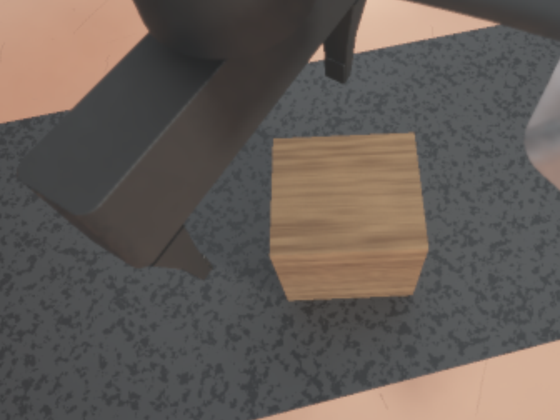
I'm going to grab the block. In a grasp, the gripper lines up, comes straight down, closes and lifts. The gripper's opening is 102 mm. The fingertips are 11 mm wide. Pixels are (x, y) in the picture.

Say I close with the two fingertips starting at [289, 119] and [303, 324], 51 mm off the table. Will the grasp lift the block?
Yes
